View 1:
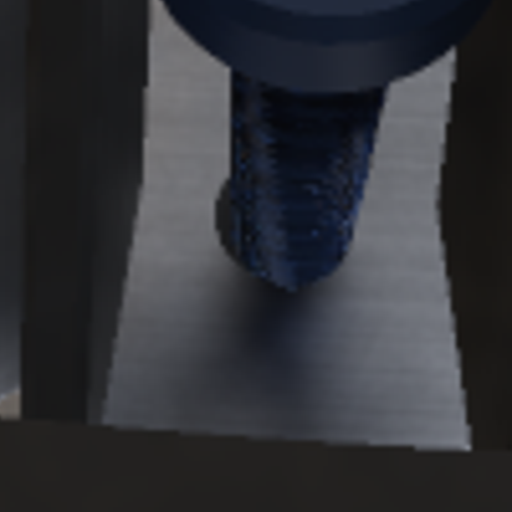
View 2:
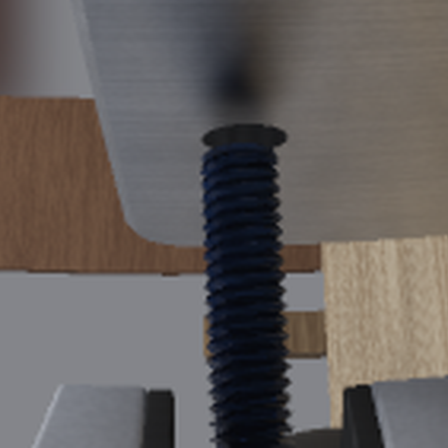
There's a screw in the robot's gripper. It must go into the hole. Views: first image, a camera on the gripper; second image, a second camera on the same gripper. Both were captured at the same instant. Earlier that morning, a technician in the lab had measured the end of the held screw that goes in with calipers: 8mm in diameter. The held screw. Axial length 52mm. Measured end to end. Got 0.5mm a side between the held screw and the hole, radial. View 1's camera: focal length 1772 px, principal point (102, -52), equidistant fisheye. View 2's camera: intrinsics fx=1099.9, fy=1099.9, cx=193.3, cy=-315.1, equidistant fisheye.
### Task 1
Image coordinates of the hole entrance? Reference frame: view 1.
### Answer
(281, 215)

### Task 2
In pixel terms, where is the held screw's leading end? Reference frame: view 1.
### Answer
(292, 231)

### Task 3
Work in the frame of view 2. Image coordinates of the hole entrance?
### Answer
(244, 138)

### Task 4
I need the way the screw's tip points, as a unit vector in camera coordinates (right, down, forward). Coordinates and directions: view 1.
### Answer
[0.07, 0.42, 0.90]

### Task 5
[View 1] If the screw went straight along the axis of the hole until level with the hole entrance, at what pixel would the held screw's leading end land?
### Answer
(290, 242)

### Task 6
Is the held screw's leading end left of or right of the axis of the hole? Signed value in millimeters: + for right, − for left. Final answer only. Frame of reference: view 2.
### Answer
-0.6

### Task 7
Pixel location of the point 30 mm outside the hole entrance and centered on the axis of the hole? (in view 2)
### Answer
(251, 422)

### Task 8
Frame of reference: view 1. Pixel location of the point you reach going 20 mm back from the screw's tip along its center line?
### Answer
(303, 130)

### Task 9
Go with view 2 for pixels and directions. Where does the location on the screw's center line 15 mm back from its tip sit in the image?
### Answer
(245, 296)

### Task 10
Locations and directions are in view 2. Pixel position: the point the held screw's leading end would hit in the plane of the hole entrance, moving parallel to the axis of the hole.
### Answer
(238, 132)

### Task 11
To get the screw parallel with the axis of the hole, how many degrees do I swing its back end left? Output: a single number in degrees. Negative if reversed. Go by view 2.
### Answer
1

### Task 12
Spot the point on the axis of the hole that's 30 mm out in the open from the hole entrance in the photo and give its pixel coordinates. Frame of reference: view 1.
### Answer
(308, 40)

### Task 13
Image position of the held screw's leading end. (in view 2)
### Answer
(239, 155)

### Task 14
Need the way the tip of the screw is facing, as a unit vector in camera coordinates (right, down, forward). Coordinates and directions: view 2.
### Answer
[-0.02, -0.71, 0.70]

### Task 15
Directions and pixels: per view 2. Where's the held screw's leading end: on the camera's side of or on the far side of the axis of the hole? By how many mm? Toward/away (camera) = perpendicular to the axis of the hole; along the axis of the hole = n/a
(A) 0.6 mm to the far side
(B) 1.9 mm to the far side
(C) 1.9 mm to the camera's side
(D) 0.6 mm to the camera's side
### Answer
C

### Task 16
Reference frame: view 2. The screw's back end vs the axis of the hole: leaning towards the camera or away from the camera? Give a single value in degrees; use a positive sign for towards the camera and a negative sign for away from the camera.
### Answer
1

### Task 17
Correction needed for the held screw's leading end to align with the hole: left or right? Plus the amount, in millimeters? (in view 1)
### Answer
0.9 mm left

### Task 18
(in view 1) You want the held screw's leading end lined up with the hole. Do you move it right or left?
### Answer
Left
